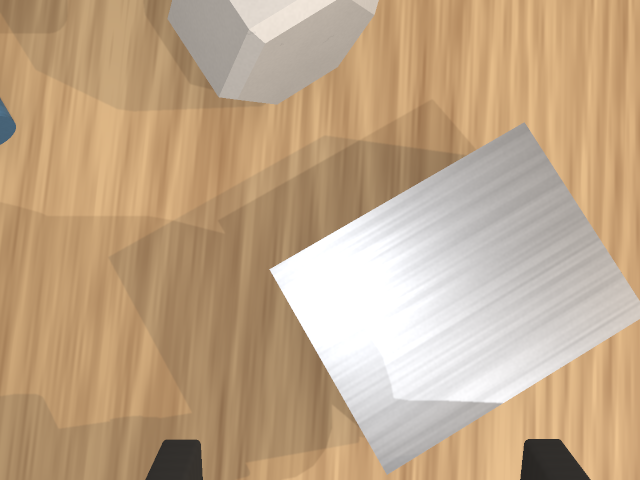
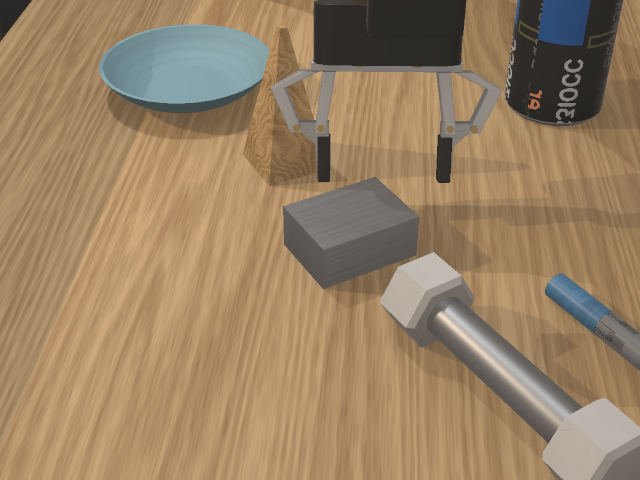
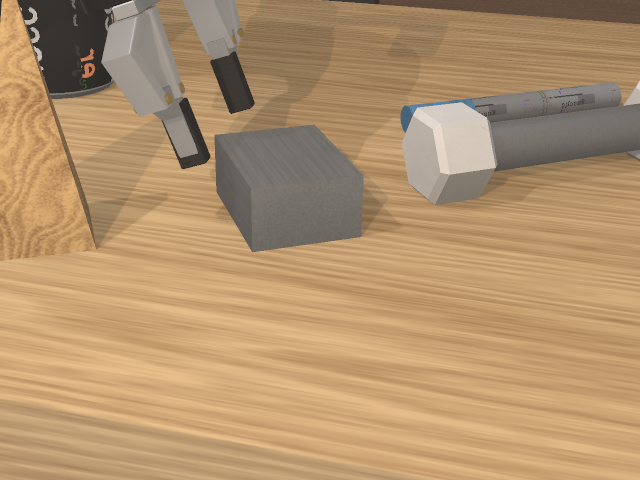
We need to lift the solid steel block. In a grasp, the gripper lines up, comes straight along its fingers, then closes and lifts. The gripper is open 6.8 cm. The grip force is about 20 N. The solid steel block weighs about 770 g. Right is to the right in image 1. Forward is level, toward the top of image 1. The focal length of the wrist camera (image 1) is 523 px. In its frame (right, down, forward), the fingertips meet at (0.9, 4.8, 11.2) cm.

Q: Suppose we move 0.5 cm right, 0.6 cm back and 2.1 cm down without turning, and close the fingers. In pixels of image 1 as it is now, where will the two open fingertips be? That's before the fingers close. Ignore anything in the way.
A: (238, 464) and (507, 463)

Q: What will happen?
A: It slips out as the fingers close.
